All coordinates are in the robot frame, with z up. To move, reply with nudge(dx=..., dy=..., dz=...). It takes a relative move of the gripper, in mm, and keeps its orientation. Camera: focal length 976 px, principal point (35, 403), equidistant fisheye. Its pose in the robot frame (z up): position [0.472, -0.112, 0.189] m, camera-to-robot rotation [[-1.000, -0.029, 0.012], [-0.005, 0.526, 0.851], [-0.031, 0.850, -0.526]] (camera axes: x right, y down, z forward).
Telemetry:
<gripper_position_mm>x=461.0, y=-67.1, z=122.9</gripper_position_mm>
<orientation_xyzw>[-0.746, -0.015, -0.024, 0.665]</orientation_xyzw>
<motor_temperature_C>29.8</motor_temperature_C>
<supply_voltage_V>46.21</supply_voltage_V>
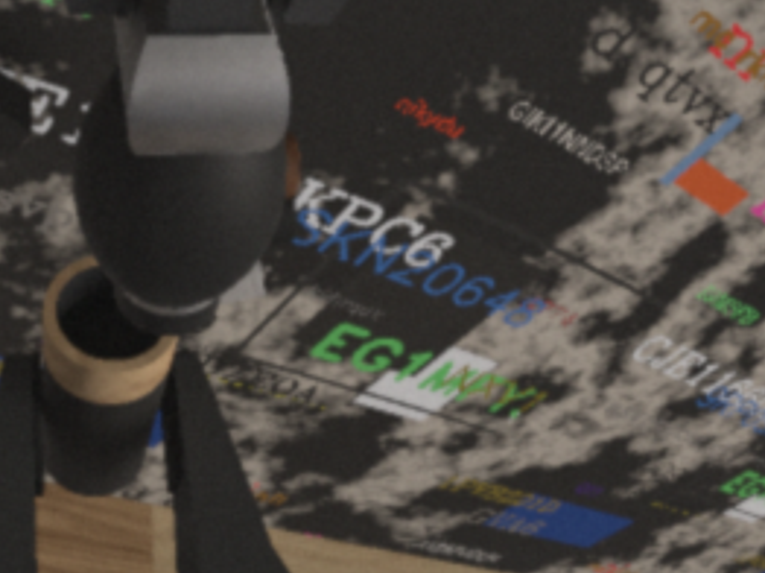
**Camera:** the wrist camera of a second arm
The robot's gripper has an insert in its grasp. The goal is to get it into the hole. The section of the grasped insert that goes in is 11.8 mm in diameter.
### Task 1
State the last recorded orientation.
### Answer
[-0.746, -0.015, -0.024, 0.665]

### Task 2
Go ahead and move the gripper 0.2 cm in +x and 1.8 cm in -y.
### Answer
nudge(dx=2.0, dy=-18.0, dz=0.0)

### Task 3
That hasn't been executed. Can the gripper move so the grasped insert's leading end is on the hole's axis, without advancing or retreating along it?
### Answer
nudge(dx=5.7, dy=-0.2, dz=-1.5)
